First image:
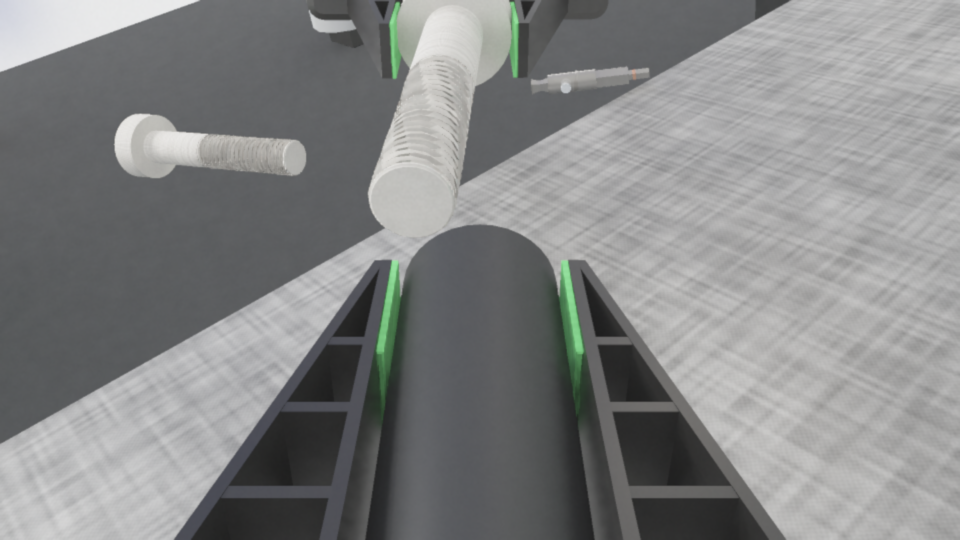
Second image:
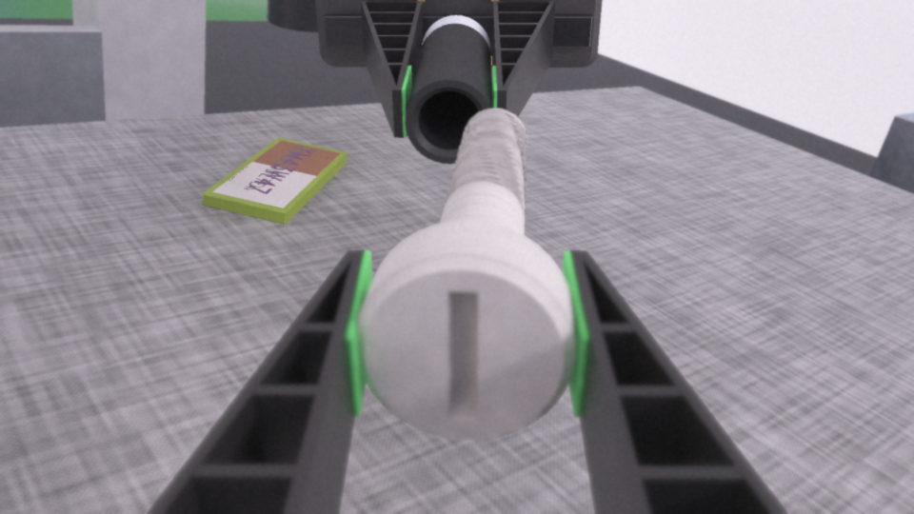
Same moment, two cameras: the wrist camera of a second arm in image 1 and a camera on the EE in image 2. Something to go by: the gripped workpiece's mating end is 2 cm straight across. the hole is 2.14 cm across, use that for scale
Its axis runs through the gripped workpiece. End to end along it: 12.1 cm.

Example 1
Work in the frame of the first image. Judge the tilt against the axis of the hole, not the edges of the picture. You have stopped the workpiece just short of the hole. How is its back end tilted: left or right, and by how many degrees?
Right, 3°

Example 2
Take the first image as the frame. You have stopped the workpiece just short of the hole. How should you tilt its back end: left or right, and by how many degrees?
Left, 3°

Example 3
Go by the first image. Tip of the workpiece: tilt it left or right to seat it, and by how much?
Right by 3°

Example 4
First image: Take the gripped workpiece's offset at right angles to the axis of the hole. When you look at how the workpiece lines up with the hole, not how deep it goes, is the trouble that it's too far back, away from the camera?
No

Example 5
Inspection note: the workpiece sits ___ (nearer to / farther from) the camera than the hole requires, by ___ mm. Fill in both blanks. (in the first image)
Nearer to, 4.2 mm

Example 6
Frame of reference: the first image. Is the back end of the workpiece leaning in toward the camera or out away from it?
toward

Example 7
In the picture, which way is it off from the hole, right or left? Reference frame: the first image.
left
